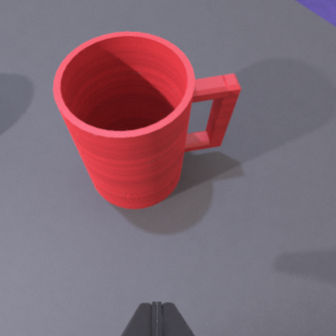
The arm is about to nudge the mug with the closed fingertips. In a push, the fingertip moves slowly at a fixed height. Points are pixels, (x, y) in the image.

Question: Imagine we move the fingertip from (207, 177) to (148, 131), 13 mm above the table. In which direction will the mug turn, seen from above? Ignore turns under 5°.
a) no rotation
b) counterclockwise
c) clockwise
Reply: b
